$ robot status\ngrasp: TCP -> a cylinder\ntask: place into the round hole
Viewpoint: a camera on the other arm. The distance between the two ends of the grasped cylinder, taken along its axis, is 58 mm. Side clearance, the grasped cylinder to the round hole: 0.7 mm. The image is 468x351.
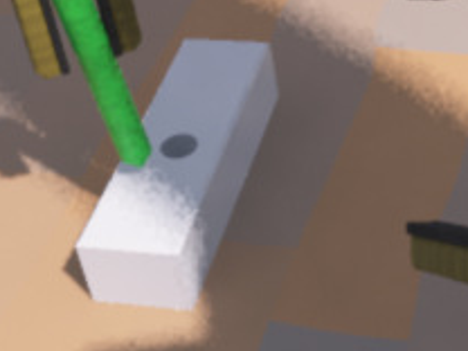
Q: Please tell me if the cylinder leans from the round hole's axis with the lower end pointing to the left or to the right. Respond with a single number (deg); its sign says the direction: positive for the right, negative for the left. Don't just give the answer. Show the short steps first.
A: Lower end at (141, 164)
30 mm back along its center line: (97, 61)
If it were straight, that would be at (109, 46)
The difference has a component of 14.7 px to the left
At about 5.41 px/mm, that's 14.7 / 5.41 = 2.7 mm
Its top leans asin(2.7 / 30) = 5° that way, so its lower end points to the right
=> 5
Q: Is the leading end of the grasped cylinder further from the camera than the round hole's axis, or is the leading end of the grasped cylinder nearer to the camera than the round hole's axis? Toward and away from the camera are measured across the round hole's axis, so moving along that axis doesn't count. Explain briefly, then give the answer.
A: Lower end at (141, 164), round hole at (179, 146)
Gap along the axis ≈ 2.3 mm
Pushed straight in, it lands at (143, 173)
Its miss has a component of 17.4 px nearer to the camera
Scale that way ≈ 3.02 px/mm
Offset = 17.4 / 3.02 = 5.8 mm
=> nearer
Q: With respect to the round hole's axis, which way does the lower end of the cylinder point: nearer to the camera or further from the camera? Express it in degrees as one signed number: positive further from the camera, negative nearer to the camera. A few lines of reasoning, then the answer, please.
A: Lower end at (141, 164)
30 mm back along its center line: (97, 61)
If it were straight, that would be at (109, 46)
The difference has a component of 10.7 px nearer to the camera
At about 2.96 px/mm, that's 10.7 / 2.96 = 3.6 mm
Its top leans asin(3.6 / 30) = 7° that way, so its lower end points further from the camera
=> 7
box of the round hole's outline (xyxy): [160, 133, 197, 158]
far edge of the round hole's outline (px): (175, 134)
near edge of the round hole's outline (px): (182, 157)
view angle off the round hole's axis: 51 degrees
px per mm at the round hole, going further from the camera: 3.0
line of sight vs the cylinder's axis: 44 degrees
